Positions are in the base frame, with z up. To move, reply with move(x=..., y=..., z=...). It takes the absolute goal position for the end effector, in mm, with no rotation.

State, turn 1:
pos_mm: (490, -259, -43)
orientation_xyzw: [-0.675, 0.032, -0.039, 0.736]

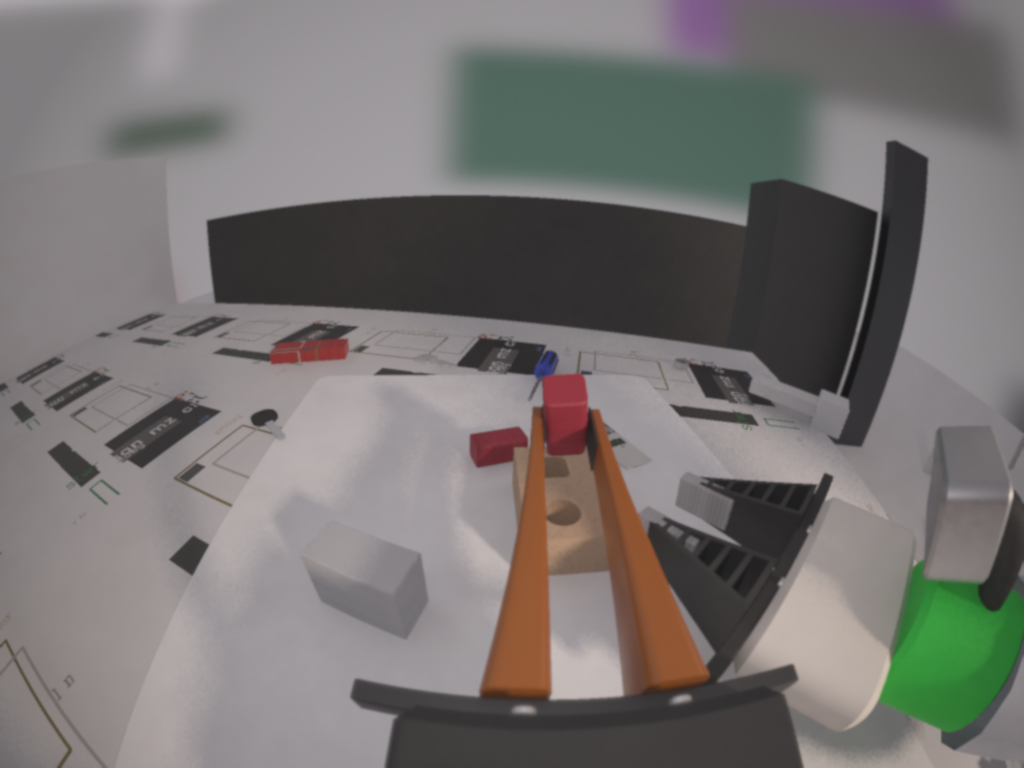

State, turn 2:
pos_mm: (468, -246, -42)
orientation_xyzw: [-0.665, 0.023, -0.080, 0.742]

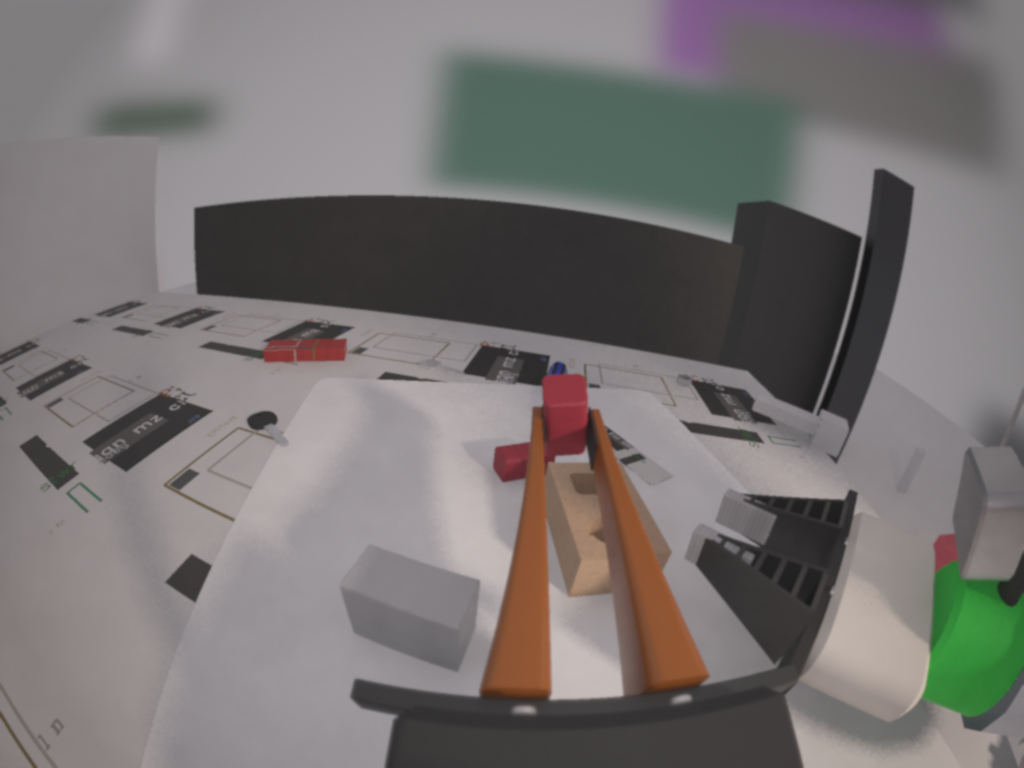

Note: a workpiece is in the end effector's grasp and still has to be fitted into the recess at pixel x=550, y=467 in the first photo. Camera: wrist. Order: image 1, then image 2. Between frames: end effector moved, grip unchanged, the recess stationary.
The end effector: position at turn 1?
(490, -259, -43)
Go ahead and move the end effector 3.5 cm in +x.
move(x=503, y=-246, z=-42)
